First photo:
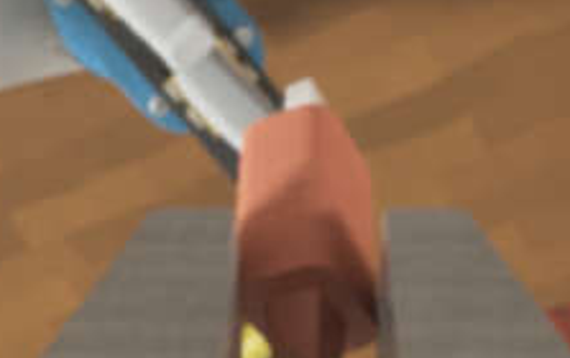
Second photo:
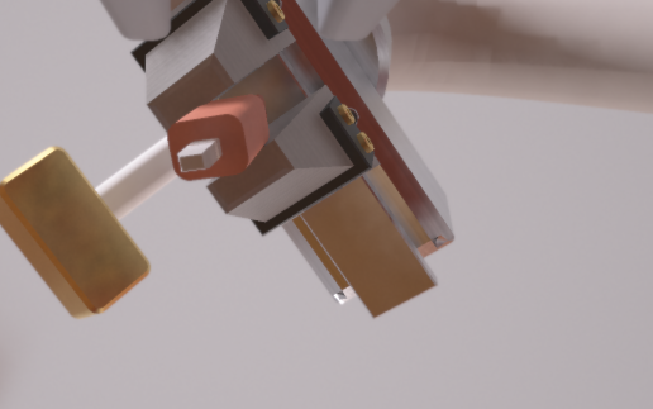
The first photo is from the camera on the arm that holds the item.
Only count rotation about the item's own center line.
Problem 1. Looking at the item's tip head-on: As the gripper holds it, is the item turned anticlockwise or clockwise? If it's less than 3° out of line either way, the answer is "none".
Clockwise
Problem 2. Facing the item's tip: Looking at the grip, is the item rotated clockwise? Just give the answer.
Yes
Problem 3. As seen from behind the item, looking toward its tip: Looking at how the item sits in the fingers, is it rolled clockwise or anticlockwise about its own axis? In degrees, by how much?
Anticlockwise, 26°
